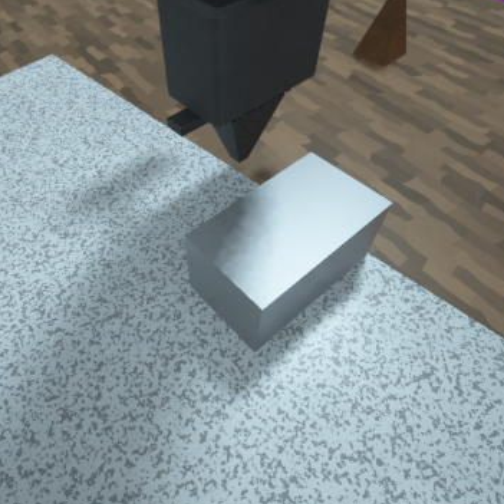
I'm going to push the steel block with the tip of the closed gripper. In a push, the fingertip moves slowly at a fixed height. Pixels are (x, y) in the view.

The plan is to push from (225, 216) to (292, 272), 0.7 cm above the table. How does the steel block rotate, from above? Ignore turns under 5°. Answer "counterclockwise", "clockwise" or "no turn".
no turn
